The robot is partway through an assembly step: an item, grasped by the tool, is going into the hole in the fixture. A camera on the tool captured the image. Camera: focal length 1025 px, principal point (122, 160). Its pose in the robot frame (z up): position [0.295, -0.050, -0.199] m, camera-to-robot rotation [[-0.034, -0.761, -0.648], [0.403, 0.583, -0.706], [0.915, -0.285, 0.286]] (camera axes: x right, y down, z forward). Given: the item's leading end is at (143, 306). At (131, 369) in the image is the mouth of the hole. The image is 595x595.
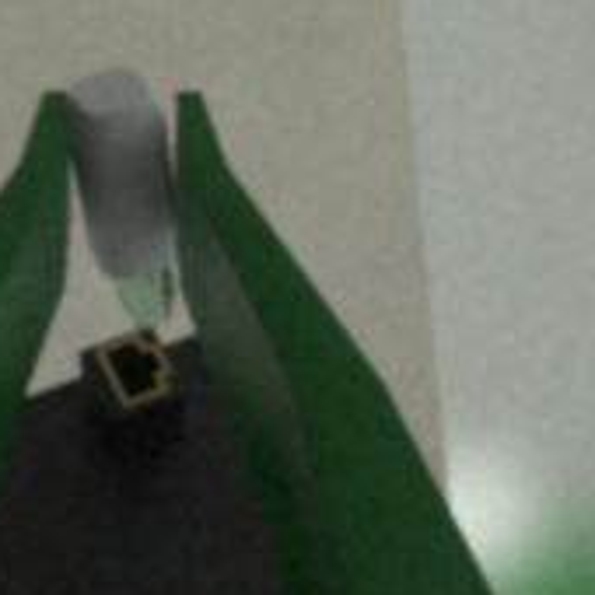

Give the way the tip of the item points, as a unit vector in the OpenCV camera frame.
[0.12, 0.76, 0.64]
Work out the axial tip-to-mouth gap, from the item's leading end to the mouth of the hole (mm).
11.9 mm
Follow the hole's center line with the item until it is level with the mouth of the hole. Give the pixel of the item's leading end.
(142, 343)
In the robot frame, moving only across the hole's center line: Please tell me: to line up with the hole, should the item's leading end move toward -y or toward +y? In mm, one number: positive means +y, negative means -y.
4.4
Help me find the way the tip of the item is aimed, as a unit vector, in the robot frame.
[-1.00, 0.04, 0.07]
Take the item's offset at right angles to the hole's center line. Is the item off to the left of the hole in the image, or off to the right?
It's off to the right.
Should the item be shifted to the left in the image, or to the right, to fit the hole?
It should be shifted to the left.
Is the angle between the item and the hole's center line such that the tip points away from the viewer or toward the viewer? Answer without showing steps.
Toward
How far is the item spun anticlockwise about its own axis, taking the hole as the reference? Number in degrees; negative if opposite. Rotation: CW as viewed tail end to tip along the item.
-2
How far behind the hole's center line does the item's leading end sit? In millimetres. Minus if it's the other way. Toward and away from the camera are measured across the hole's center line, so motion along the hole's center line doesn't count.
5.8
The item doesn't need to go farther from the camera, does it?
No, it doesn't.
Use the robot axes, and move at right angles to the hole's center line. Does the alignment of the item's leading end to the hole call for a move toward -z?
Yes
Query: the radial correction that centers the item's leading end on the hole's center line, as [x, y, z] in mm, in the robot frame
[-0.4, 4.4, -4.3]
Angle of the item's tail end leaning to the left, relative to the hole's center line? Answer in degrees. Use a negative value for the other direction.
7
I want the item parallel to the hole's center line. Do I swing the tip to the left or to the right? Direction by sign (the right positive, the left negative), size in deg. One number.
-7
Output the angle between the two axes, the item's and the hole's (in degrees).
8°
